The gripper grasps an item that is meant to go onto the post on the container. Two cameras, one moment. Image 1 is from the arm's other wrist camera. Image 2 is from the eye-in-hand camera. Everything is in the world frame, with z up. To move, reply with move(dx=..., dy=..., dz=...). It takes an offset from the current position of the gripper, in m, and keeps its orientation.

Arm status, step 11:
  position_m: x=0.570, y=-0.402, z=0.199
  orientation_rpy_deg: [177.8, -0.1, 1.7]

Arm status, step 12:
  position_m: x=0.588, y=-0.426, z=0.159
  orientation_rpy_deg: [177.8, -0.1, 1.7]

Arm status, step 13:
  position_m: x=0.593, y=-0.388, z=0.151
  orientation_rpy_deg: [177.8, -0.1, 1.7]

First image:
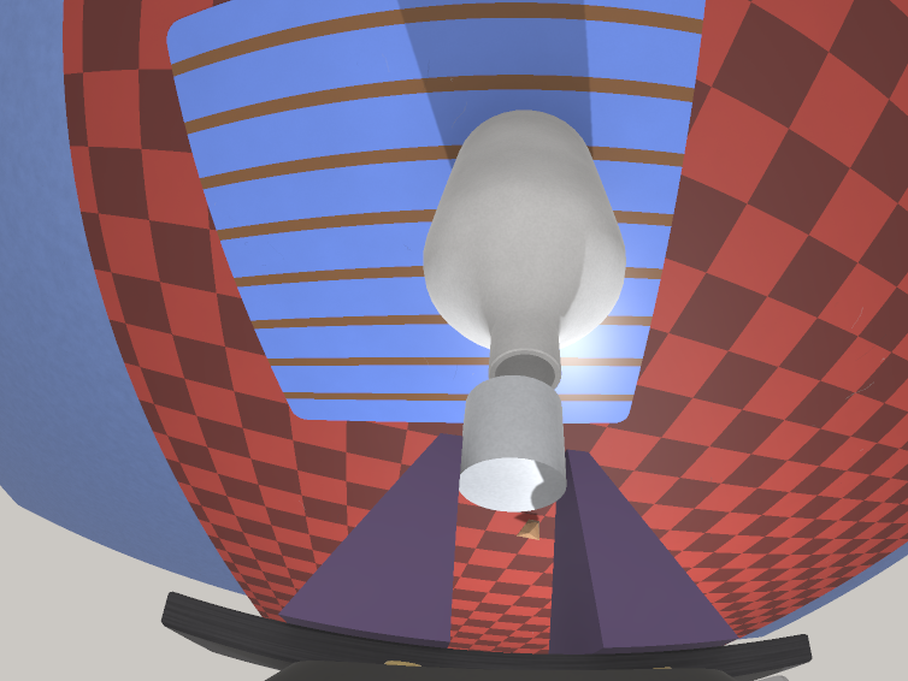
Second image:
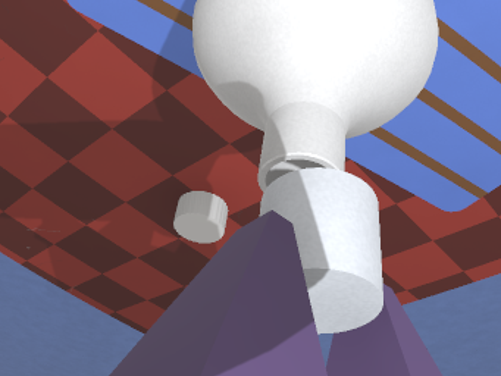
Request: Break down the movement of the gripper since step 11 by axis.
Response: x=0.023, y=0.014, z=-0.048

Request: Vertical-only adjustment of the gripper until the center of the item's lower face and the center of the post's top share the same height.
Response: move(dx=0.000, dy=0.000, dz=-0.007)

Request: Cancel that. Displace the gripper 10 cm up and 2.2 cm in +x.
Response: move(dx=0.022, dy=0.000, dz=0.100)
